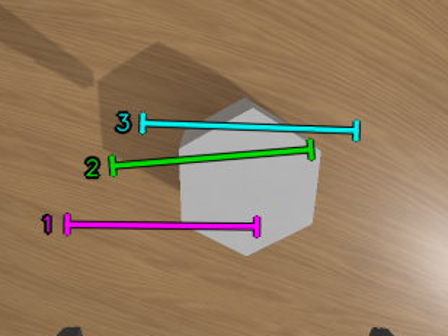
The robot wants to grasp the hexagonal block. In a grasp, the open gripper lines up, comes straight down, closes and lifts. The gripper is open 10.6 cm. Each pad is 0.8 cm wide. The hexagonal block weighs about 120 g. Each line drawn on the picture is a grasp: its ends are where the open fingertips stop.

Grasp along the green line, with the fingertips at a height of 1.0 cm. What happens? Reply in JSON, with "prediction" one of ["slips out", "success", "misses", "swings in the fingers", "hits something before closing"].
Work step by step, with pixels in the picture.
Open fingertips: (112, 165) and (310, 149)
Way in: clear.
The fingers overlap it by 2.7 cm from their tips.
Width at the pads: 6.3 cm
Once gripped, the pads press on it head-on.
Weight: about 120 g
Center of mass: (246, 174), 0.9 cm horizontally from the middle of where it's gripped
The pads can hold that.
Answer: {"prediction": "success"}
